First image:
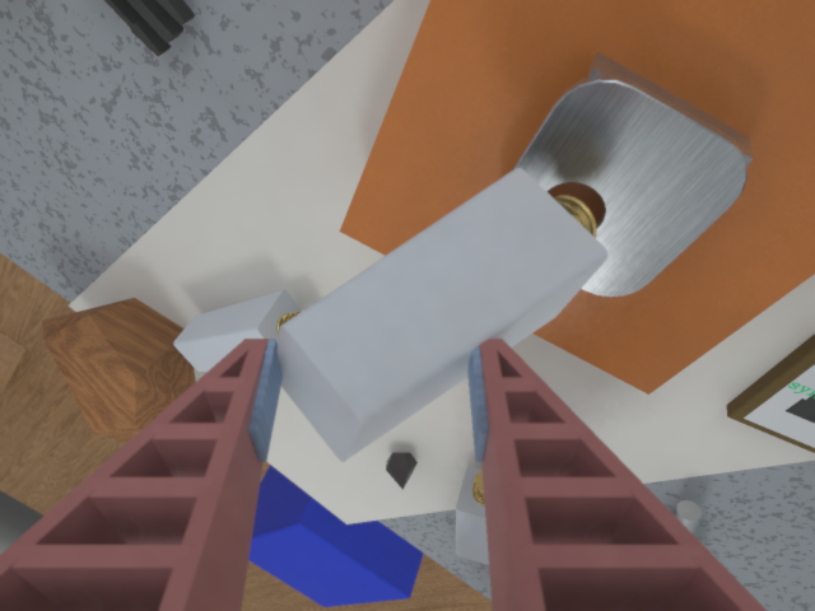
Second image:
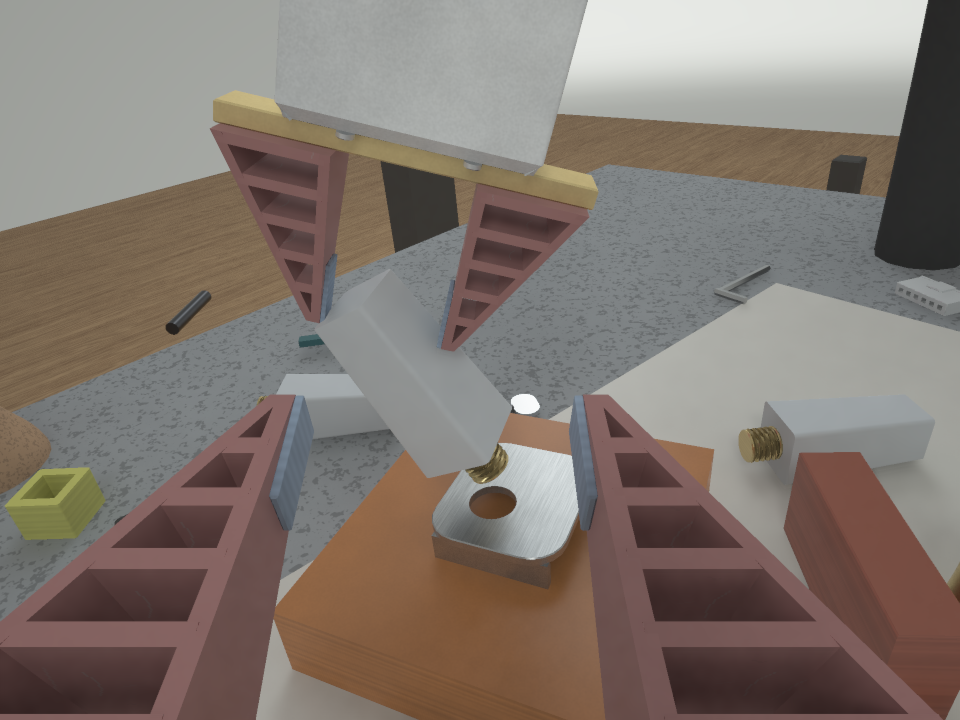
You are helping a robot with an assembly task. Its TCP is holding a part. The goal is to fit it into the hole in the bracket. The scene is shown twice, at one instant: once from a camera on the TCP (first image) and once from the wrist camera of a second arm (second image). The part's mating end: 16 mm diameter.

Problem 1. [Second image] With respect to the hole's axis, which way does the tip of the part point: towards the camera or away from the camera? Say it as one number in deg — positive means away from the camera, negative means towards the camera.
-3.7
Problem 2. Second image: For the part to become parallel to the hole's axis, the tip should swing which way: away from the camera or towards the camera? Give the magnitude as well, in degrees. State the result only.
3.7 deg away
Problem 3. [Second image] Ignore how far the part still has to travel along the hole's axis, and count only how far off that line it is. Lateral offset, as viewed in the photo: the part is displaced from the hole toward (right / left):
Right
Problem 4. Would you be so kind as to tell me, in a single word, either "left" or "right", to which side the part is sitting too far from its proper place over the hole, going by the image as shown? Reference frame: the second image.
right
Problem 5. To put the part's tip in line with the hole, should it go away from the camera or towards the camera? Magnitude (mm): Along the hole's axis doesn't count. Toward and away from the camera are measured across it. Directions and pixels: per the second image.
4.4 mm towards
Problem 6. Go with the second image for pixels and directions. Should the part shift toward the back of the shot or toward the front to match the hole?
Toward the front
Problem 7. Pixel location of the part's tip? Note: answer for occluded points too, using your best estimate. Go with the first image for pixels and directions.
(570, 223)
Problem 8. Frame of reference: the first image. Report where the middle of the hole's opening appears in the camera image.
(571, 210)
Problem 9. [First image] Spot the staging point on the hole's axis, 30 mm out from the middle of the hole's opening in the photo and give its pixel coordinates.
(556, 282)
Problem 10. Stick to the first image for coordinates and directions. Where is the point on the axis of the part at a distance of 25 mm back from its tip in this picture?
(505, 267)
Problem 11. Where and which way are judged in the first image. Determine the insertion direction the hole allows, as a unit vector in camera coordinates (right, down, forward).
[0.30, -0.67, 0.67]
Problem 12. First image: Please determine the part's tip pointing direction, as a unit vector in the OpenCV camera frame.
[0.73, -0.48, 0.50]
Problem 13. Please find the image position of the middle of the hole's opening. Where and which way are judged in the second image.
(492, 502)
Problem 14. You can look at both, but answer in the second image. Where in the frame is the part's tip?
(491, 468)
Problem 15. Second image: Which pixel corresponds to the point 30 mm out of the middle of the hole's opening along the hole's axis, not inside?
(486, 436)
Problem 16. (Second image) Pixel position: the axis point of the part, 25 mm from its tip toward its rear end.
(451, 420)
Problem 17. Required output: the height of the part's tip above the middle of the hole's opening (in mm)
12.2
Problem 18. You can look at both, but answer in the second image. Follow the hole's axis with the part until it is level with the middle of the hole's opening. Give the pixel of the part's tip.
(493, 493)
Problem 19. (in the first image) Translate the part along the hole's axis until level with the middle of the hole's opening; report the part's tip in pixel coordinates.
(576, 197)
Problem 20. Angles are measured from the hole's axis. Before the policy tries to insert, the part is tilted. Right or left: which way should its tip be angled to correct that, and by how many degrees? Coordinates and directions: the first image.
Left, 28.9 degrees
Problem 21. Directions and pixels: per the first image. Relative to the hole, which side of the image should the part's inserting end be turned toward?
Left
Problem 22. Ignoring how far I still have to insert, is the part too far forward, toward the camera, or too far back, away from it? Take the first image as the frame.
It's too far forward.
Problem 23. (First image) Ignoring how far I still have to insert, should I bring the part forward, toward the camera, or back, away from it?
I should bring it back.
